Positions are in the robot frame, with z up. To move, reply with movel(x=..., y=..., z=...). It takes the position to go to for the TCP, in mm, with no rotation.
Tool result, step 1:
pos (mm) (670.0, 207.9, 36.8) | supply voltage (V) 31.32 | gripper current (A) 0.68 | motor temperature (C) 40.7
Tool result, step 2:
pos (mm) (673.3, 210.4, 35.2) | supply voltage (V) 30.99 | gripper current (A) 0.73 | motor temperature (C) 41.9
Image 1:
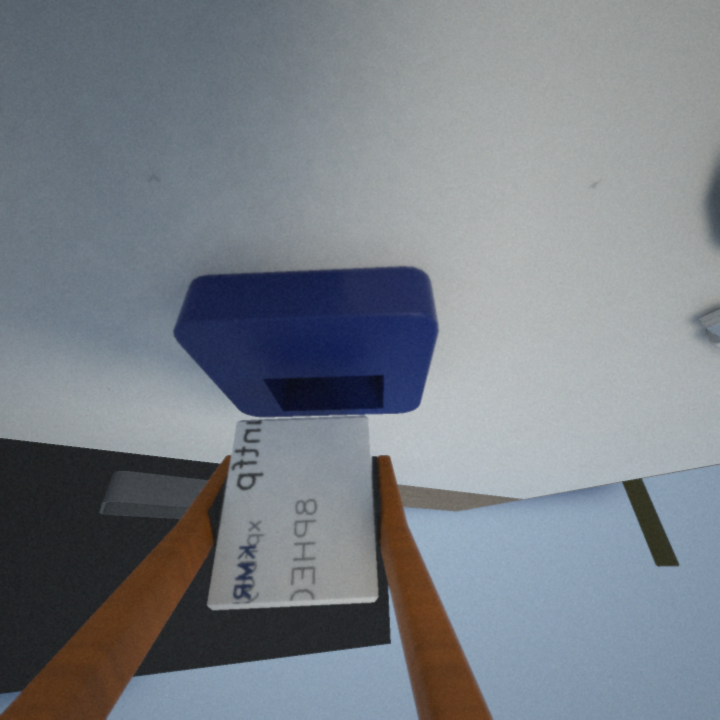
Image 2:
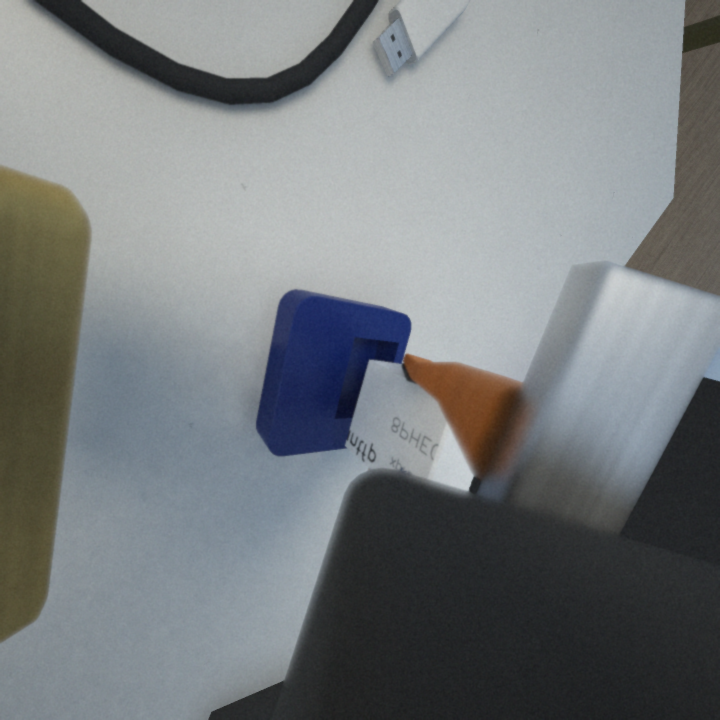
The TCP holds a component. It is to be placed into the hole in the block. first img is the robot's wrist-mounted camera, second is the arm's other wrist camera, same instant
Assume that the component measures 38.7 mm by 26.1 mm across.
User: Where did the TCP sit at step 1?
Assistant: (670.0, 207.9, 36.8)
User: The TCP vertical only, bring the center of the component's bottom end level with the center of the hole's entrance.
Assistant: movel(x=673.3, y=210.4, z=20.9)
